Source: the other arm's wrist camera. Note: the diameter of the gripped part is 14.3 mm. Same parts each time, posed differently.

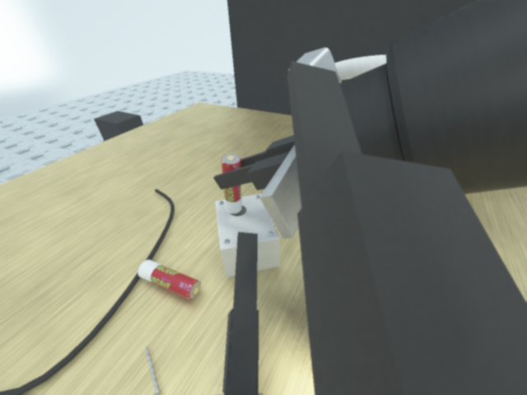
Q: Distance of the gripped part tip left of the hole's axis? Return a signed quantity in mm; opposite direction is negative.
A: +3.7
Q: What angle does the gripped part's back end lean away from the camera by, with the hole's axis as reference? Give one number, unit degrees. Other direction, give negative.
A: -5
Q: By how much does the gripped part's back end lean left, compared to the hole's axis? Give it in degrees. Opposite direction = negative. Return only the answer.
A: -4
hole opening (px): (238, 210)
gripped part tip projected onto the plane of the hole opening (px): (233, 208)

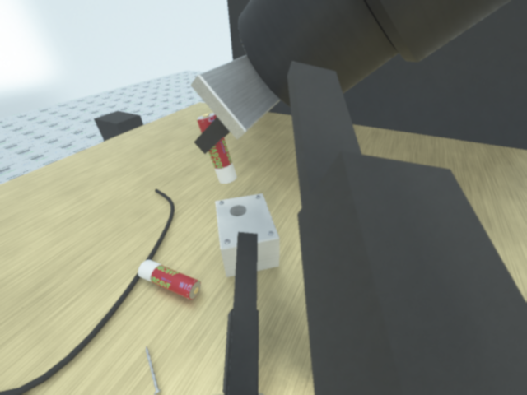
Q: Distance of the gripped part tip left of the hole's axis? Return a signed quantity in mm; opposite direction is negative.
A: +4.6
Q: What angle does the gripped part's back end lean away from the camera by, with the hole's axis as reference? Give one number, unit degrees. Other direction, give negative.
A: +8
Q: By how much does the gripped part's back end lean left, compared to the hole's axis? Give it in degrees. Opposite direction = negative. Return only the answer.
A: +10
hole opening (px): (238, 210)
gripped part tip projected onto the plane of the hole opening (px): (232, 208)

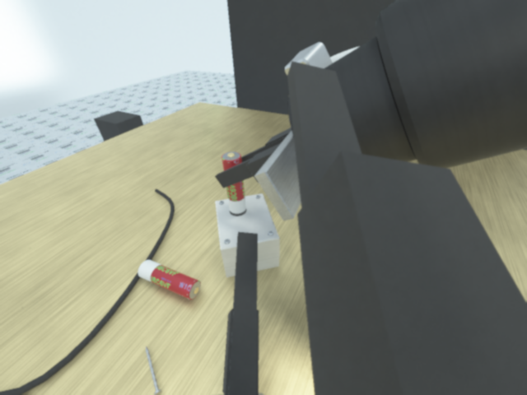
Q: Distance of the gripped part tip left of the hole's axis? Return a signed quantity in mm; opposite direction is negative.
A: 0.0
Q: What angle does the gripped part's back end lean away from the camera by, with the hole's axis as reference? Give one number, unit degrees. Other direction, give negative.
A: 0
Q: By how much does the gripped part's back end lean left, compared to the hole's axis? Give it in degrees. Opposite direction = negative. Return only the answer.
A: 0
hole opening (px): (238, 210)
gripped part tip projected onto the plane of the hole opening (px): (238, 210)

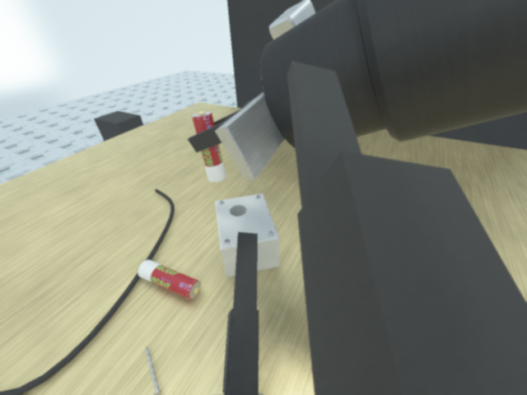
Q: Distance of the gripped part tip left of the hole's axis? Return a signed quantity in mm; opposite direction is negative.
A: +12.9
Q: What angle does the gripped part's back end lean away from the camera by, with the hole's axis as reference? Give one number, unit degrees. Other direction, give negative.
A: +8
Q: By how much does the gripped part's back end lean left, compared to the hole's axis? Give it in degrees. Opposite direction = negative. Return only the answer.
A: +4
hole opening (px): (238, 210)
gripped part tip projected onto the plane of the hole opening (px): (222, 206)

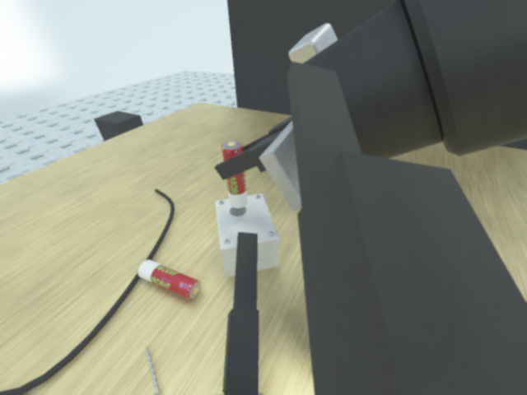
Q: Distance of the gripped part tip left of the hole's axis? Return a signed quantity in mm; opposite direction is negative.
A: -1.3
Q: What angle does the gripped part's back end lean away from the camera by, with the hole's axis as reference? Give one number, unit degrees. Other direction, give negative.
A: 0
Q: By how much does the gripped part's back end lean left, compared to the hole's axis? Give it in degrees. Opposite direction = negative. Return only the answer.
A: 0
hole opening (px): (238, 210)
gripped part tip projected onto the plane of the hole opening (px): (240, 215)

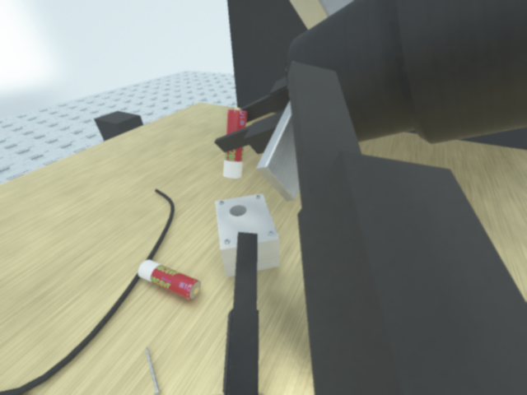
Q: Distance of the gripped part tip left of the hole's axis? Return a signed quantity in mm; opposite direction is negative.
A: +1.2
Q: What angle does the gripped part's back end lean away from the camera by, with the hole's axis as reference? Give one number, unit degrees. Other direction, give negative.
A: +19
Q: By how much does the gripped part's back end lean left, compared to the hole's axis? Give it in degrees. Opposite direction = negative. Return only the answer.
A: -12
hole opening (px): (238, 210)
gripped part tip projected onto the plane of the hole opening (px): (236, 206)

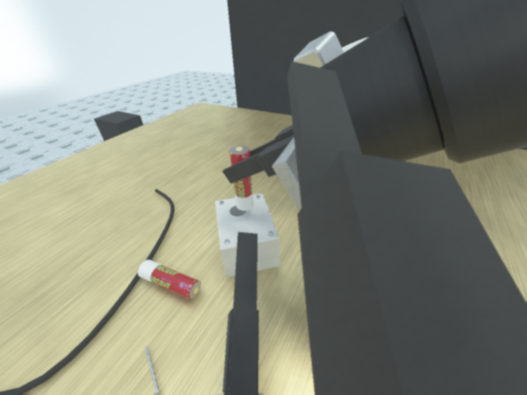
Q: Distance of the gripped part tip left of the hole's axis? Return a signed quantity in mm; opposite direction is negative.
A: -6.2
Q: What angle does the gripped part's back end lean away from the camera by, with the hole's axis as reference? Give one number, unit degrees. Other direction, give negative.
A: 0
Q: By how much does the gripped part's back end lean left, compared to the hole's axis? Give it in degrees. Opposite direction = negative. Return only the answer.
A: 0
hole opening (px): (238, 210)
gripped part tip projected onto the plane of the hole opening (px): (245, 213)
